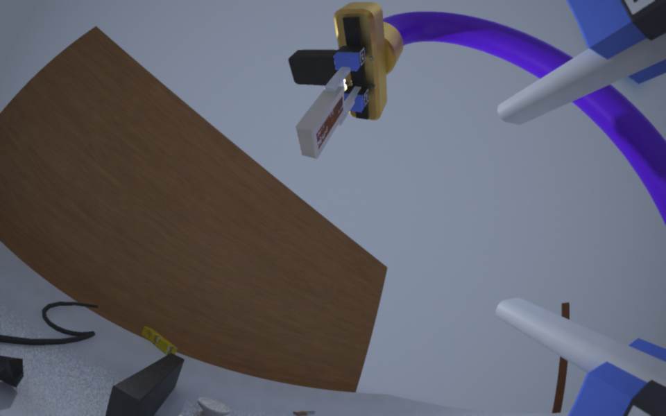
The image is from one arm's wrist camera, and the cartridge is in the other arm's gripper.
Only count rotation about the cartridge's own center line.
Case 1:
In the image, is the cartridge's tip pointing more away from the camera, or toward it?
toward
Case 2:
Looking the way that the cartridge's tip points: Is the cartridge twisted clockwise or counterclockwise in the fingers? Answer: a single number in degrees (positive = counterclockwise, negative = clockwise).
6
